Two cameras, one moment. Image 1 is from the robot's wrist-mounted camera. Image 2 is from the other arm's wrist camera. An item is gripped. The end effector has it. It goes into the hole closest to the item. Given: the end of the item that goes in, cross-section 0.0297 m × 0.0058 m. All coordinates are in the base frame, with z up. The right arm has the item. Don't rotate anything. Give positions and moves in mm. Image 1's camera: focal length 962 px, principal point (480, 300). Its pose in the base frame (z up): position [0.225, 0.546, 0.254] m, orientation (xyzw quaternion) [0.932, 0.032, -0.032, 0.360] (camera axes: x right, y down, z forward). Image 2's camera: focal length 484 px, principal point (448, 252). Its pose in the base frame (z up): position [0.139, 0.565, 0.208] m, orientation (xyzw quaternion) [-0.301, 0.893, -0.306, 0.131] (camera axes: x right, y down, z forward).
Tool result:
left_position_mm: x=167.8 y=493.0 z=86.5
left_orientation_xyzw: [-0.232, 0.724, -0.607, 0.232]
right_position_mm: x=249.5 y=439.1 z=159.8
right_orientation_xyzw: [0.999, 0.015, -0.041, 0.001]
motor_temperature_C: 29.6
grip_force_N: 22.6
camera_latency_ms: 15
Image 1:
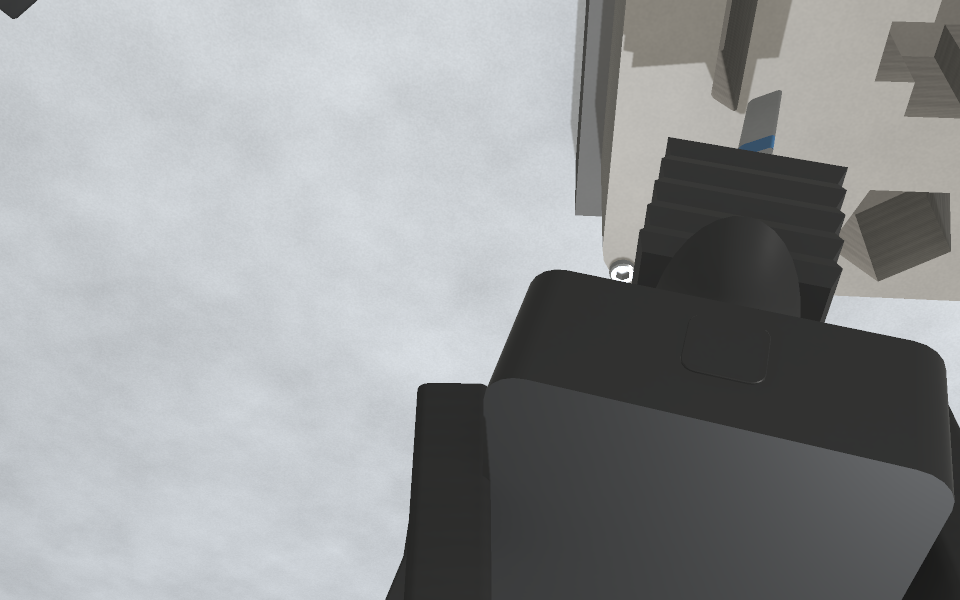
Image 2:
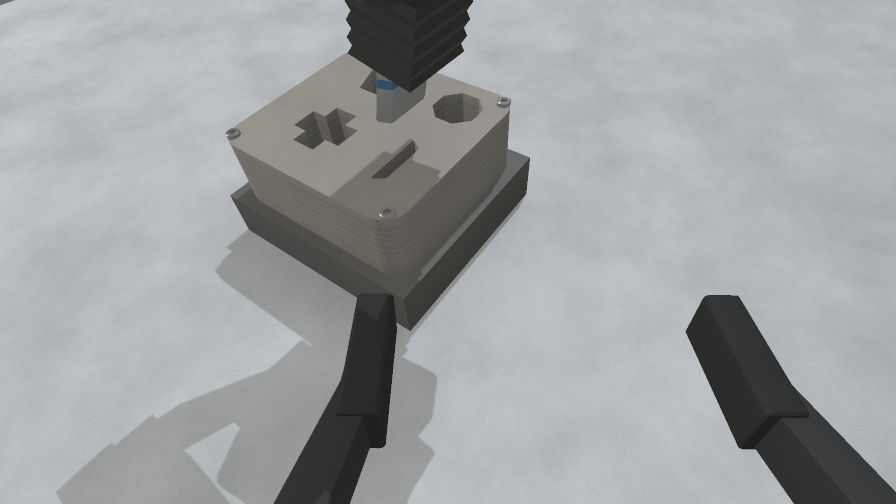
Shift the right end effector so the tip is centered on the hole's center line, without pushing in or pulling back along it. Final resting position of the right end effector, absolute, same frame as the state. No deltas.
x=245.3 y=451.3 z=159.8

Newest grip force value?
22.6 N

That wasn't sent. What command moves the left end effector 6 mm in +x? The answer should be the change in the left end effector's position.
x=6.0 y=0.0 z=0.0
